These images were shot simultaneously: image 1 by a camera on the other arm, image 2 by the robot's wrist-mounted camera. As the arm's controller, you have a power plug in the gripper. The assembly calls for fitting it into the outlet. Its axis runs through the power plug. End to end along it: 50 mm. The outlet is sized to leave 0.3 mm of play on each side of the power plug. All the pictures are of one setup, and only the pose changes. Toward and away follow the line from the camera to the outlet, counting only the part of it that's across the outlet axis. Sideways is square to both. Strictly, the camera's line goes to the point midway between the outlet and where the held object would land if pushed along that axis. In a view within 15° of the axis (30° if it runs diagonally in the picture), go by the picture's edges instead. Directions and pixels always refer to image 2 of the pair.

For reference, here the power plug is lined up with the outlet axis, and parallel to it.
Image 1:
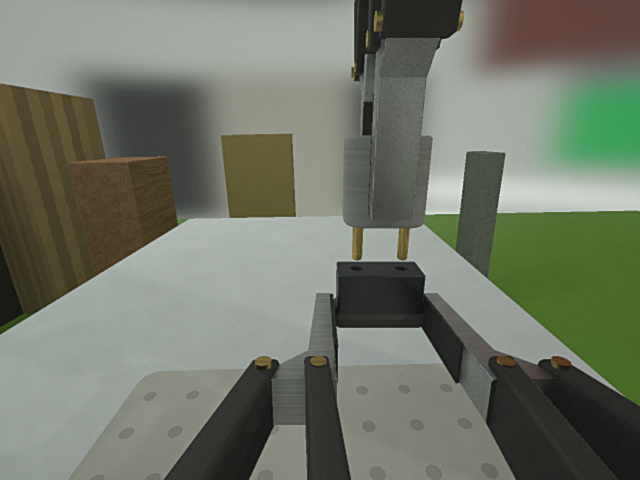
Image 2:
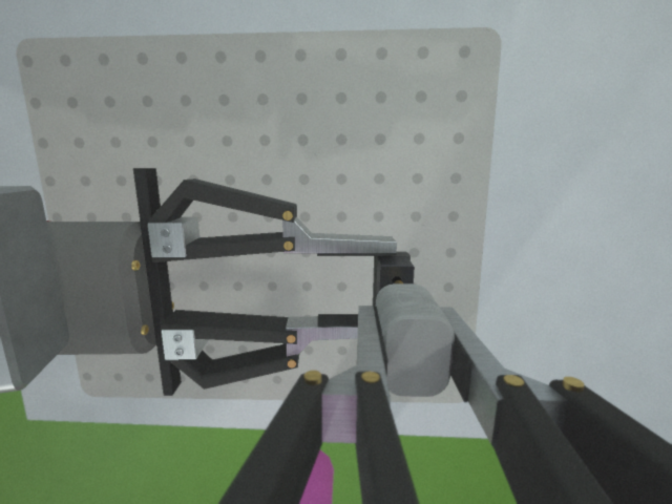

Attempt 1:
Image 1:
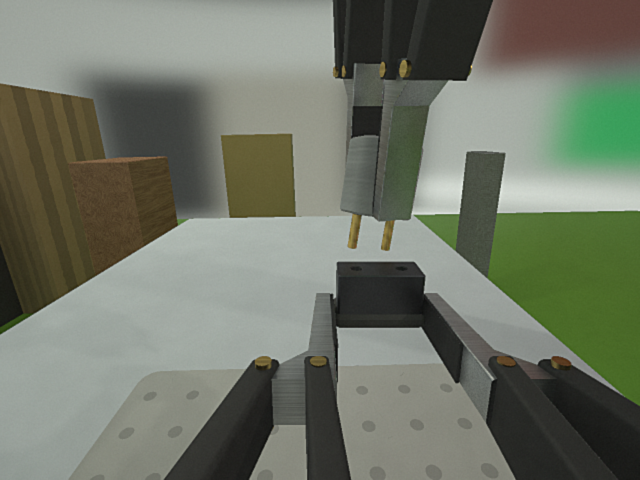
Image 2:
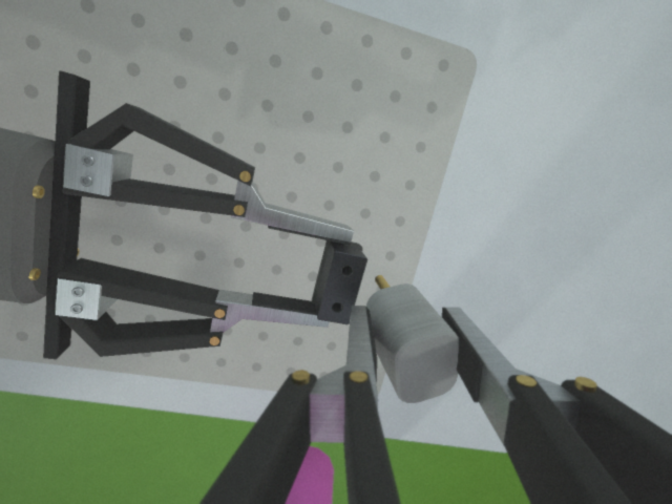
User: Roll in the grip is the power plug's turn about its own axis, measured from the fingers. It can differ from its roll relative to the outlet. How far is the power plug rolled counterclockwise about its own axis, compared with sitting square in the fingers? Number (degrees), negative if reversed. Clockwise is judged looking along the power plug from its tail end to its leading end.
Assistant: 8

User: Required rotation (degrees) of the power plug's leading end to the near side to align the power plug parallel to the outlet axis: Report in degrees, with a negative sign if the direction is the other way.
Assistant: -12

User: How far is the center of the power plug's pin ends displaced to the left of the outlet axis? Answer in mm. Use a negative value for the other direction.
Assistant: -15

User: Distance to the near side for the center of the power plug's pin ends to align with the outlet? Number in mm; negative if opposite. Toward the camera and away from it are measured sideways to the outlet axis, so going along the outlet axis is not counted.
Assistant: 11

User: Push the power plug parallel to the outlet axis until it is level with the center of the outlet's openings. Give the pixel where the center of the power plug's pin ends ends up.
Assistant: [379, 293]

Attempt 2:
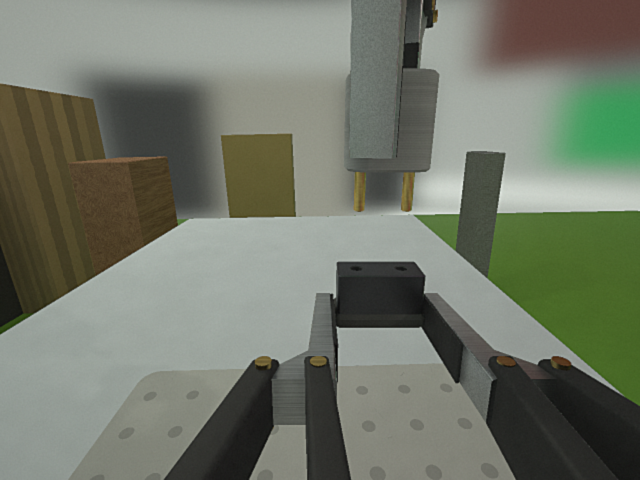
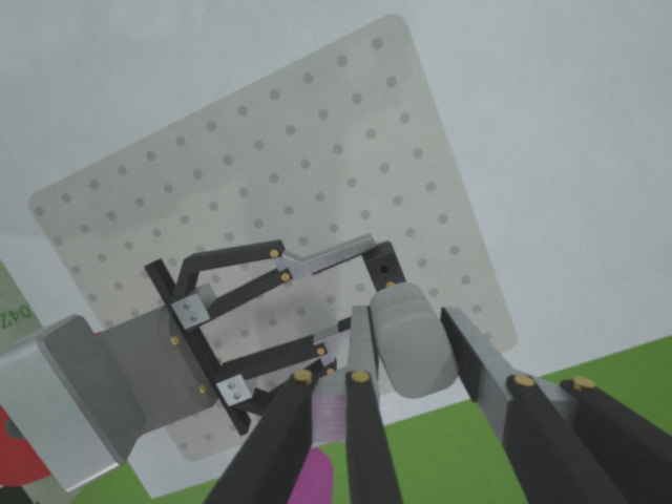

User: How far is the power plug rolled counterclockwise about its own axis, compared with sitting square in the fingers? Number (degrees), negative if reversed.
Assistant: 23

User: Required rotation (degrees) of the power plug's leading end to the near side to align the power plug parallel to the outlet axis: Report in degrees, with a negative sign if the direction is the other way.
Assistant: 0

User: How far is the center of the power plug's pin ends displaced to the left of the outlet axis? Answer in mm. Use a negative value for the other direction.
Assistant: 0

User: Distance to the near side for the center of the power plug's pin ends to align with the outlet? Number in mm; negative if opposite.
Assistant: 0

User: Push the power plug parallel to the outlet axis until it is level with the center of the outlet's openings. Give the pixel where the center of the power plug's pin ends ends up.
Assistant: [390, 285]

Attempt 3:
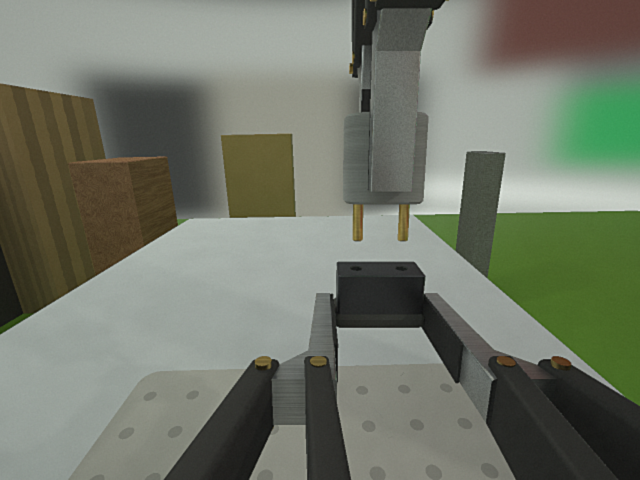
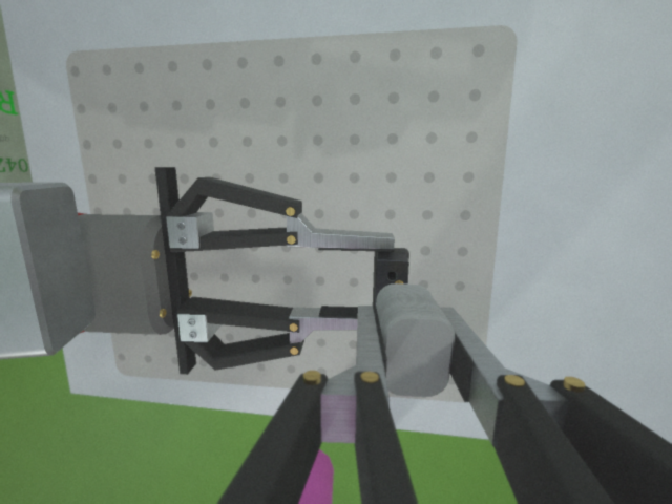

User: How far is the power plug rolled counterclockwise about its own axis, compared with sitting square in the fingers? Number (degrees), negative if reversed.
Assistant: -2

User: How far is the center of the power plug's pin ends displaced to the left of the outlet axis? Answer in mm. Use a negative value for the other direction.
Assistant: -2

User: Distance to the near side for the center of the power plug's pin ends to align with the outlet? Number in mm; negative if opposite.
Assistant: 1

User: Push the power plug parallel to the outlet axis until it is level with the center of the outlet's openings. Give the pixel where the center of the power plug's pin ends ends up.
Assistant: [396, 294]
